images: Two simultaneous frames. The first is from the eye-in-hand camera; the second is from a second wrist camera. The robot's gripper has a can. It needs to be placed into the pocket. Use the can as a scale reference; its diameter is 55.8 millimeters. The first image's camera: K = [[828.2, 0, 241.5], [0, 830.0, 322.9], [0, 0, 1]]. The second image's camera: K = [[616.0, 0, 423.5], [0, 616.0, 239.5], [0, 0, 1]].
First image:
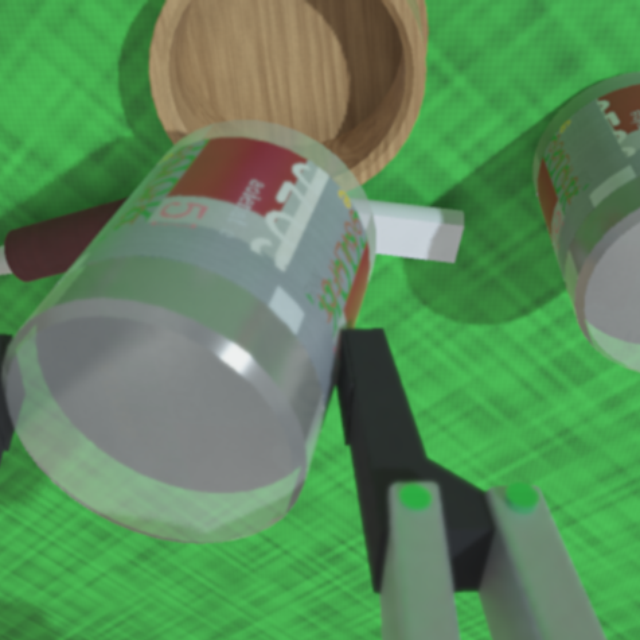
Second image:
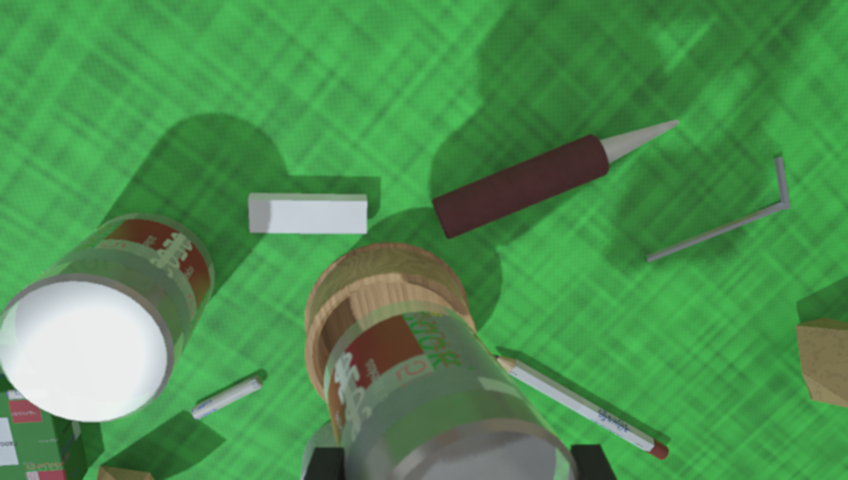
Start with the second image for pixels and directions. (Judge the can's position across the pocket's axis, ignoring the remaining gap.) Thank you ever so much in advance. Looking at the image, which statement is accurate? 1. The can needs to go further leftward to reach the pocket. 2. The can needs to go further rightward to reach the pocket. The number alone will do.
1
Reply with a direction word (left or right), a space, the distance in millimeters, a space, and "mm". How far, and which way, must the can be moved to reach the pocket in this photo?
left 3.0 mm
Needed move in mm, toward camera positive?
-17.8 mm
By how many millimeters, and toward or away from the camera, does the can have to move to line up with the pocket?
17.8 mm away from the camera.
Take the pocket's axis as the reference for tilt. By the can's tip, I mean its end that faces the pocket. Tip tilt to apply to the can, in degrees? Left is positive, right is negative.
-9.4°
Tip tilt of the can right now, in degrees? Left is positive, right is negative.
+9.4°
